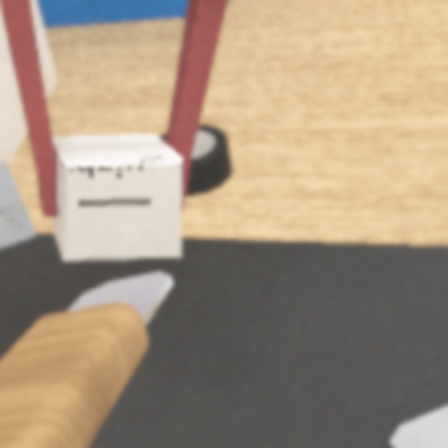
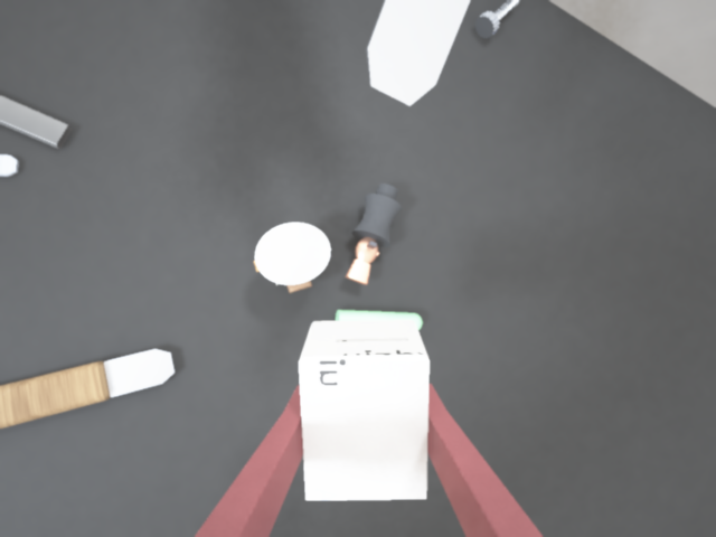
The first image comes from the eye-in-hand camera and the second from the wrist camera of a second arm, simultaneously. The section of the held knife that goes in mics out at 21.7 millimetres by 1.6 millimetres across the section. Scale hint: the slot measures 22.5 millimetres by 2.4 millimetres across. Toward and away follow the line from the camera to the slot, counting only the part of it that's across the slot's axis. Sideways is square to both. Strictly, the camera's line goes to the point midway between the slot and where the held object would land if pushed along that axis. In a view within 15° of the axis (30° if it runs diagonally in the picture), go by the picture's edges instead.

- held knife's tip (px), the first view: (134, 278)
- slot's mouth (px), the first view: (114, 202)
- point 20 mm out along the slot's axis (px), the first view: (125, 218)
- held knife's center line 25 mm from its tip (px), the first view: (107, 313)
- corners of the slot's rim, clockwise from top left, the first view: (78, 199), (151, 197), (151, 205), (78, 207)
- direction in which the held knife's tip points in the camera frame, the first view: [0.38, -0.21, 0.90]
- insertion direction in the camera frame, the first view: [-0.01, -0.21, 0.98]
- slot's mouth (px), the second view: (372, 339)
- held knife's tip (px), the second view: (390, 96)
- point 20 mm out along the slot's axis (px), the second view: (371, 277)
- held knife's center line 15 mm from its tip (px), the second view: (411, 41)
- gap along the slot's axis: 71.5 mm
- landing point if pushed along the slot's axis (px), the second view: (390, 338)
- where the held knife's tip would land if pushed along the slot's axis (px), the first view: (95, 206)

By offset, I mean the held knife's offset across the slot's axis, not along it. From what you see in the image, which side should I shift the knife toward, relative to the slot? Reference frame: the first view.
The right

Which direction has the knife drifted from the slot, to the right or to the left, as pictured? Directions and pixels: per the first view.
It has drifted to the left.

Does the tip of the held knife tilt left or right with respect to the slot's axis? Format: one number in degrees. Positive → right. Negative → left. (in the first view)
+20

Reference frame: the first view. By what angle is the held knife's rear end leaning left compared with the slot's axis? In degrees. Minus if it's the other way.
+20

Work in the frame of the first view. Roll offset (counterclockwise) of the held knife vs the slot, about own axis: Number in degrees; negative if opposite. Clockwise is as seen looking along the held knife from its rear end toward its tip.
+18

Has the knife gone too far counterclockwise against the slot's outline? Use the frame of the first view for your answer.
Yes

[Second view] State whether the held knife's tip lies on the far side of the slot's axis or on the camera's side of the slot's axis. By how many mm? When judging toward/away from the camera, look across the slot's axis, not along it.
1.3 mm to the far side
